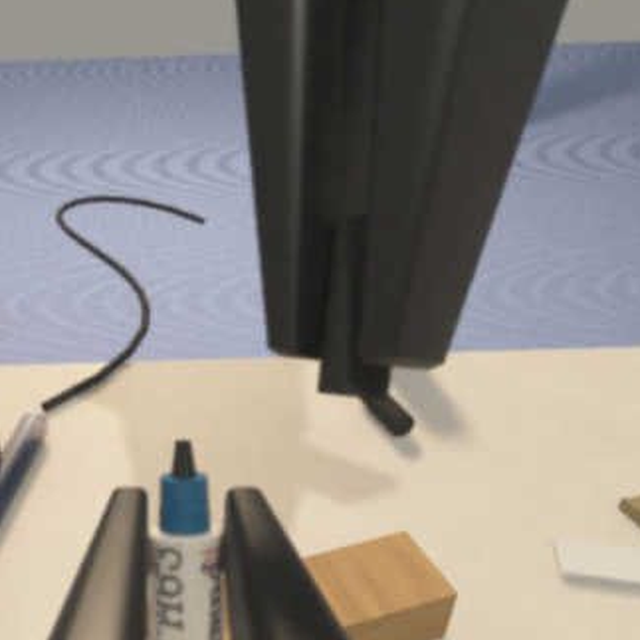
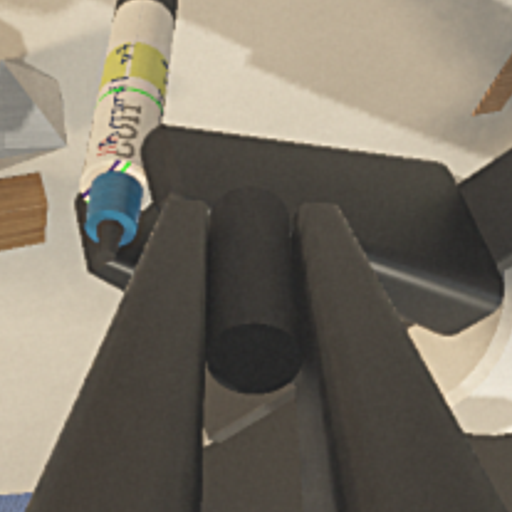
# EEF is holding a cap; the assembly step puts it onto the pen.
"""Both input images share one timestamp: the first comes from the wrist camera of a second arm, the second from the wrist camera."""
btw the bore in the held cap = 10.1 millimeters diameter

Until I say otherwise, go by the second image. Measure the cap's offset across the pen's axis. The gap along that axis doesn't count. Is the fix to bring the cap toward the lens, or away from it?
Away from the lens, 19 mm.
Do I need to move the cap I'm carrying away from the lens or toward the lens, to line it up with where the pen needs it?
I need to move it away from the lens.
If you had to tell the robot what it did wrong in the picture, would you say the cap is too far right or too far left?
I'd say it's too far right.
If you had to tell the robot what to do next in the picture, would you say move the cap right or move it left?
I'd say move it left.
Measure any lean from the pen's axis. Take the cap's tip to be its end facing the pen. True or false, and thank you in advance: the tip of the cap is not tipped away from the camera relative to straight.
False
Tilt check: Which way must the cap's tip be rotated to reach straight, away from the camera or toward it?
The tip must be rotated 8° toward the camera.
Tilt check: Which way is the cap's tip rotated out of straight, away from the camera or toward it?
The tip is rotated 8° away from the camera.
